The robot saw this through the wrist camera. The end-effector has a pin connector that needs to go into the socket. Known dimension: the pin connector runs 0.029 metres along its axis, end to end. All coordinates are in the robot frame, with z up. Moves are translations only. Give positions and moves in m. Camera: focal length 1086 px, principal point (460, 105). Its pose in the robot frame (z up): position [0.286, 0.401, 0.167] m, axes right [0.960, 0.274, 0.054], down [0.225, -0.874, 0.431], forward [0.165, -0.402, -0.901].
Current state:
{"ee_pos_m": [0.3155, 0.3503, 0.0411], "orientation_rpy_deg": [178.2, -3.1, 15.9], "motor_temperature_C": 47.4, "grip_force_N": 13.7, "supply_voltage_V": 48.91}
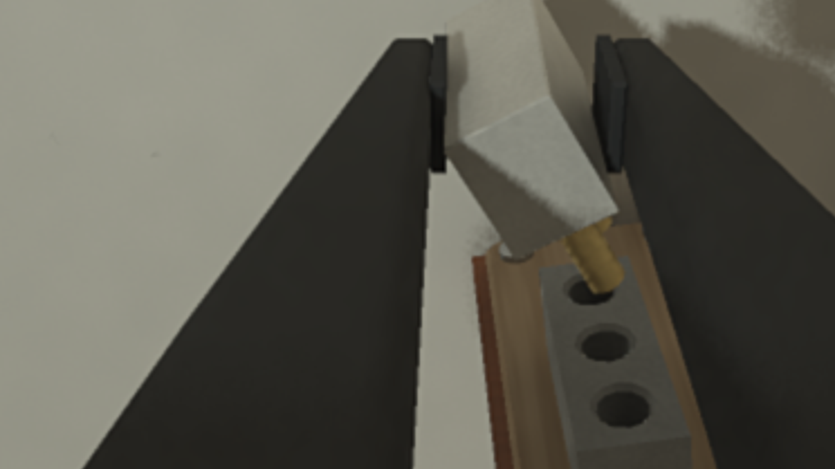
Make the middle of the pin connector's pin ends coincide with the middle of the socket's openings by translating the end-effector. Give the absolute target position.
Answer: [0.3197, 0.3381, 0.0489]
